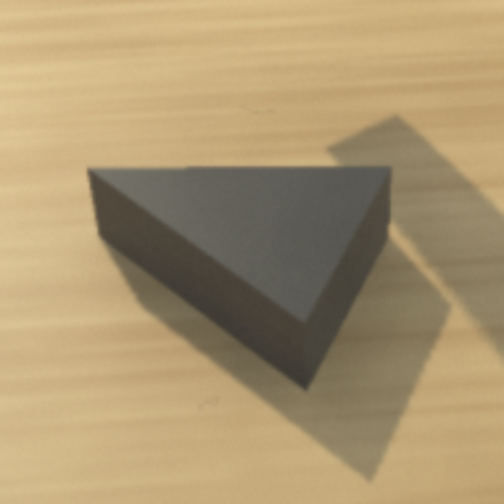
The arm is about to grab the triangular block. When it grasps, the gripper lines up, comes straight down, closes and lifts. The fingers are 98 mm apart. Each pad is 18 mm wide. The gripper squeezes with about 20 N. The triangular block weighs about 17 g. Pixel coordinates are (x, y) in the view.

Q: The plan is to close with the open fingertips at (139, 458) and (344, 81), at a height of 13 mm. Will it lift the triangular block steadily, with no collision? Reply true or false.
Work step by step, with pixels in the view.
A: Way in: clear.
The fingers overlap it by 5 mm from their tips.
Width at the pads: 34 mm
Once gripped, the pads press on it about 20° from head-on.
Weight: about 17 g
Center of mass: (261, 250), 1 mm horizontally from the middle of where it's gripped
The pads can hold that.
Answer: true
